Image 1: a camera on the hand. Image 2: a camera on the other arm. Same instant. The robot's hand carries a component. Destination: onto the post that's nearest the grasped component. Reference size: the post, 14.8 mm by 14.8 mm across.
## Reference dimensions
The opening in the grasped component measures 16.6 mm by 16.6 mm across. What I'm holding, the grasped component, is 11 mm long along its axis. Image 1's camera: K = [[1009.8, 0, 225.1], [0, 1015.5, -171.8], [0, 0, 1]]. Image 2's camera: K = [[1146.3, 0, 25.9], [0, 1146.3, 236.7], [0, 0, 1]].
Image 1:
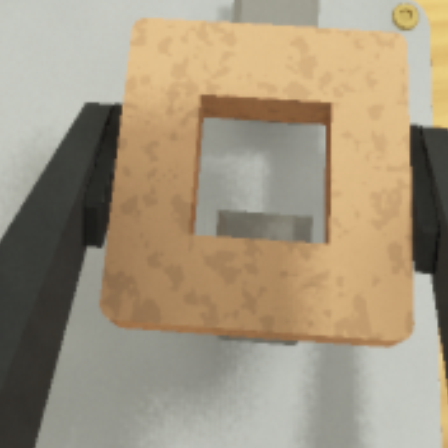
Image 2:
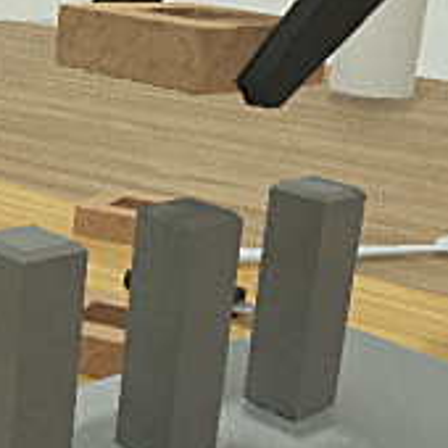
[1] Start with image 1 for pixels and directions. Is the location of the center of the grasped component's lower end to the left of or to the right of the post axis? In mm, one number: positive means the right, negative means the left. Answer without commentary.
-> -0.4
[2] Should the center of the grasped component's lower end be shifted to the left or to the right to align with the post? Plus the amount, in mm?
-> Right, 0.4 mm
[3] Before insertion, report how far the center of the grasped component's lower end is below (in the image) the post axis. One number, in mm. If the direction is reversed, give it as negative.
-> -6.0
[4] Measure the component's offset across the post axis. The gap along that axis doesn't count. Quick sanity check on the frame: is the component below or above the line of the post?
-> Above
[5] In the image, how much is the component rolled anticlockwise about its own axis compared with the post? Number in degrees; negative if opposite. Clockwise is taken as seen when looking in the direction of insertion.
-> 0
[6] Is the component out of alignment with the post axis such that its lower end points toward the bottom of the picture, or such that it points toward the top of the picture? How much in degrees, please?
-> 0°
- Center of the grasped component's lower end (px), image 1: (261, 185)
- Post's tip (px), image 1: (262, 263)
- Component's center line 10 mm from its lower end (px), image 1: (262, 168)
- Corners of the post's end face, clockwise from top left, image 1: (226, 218), (303, 224), (300, 309), (220, 303)
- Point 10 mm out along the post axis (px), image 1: (263, 253)
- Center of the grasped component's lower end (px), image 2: (187, 73)
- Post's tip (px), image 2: (191, 207)
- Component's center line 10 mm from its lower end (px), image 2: (193, 19)
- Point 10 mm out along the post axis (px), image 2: (196, 157)
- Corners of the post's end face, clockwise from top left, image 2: (148, 203), (188, 196), (233, 210), (193, 218)
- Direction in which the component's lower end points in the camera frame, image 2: [-0.06, 0.96, 0.28]
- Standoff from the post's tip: 26.6 mm
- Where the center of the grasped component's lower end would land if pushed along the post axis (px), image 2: (173, 212)
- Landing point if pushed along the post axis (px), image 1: (259, 220)
